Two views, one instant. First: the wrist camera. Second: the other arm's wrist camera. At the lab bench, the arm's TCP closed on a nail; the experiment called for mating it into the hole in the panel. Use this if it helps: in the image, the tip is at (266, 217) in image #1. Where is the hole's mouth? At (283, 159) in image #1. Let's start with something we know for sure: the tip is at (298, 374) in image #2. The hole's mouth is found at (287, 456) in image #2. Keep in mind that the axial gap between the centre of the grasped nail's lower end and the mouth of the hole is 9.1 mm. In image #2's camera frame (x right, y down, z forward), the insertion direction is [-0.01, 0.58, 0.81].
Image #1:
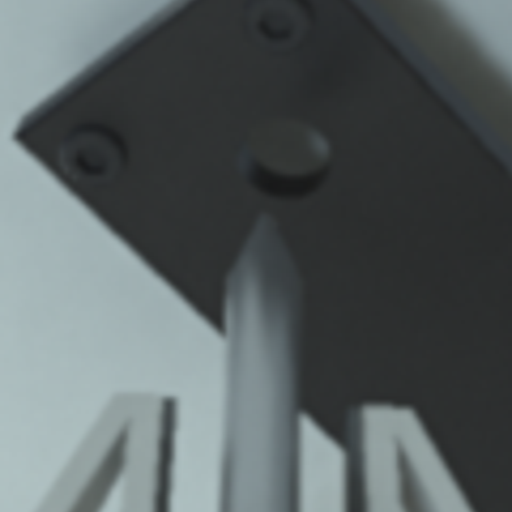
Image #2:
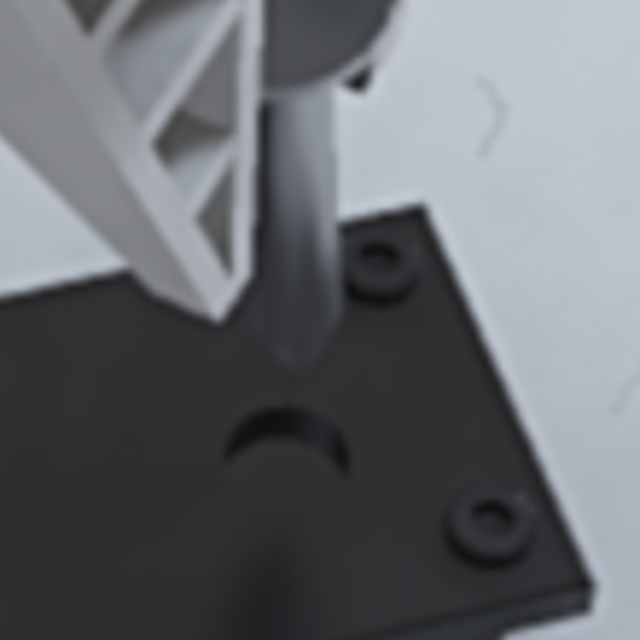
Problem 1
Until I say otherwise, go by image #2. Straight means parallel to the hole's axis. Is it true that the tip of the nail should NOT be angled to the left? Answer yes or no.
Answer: no

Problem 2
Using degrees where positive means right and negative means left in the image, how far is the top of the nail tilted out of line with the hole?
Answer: -5°

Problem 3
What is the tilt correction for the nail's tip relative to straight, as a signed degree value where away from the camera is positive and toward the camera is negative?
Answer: -7°

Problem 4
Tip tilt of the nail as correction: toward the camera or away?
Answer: As correction, the tip should be tilted 7° toward the camera.

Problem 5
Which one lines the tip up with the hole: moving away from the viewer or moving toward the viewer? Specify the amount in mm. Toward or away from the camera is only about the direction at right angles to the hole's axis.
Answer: 0.1 mm toward
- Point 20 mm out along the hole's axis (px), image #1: (245, 295)
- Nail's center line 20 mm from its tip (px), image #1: (262, 377)
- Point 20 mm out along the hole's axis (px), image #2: (310, 271)
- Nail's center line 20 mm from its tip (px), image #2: (287, 207)
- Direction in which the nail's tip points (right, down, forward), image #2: [0.10, 0.49, 0.87]
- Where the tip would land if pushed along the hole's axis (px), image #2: (288, 455)
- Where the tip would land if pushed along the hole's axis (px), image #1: (282, 159)
